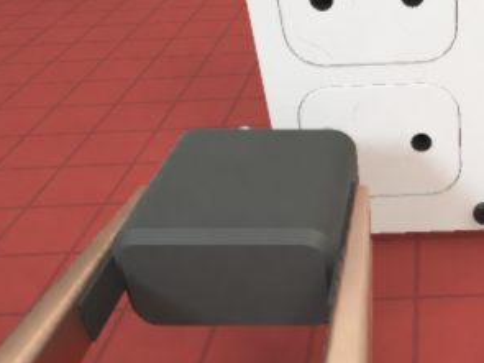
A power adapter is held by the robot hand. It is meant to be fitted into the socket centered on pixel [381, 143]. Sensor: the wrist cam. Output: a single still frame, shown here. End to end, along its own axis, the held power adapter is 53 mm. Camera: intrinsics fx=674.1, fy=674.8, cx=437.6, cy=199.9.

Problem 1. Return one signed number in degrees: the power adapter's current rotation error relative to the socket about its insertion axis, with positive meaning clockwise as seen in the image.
2
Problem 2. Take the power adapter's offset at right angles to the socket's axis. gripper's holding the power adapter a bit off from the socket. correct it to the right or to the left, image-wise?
to the right
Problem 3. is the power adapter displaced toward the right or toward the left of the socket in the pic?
toward the left
